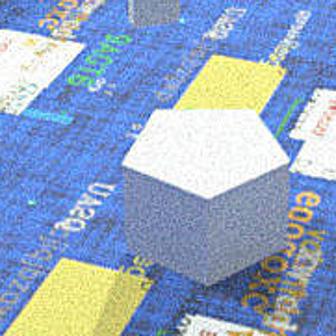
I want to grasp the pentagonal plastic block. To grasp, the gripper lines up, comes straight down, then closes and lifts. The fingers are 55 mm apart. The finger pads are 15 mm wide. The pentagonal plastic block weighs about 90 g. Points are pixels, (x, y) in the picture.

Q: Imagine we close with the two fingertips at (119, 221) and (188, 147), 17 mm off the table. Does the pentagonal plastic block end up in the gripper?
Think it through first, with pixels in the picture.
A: Way in: clear.
The fingers overlap it by 23 mm from their tips.
Width at the pads: 45 mm
Once gripped, the pads press on it about 20° from head-on.
Weight: about 90 g
Center of mass: (205, 190), 23 mm horizontally from the middle of where it's gripped
The pads can hold that.
Answer: Yes
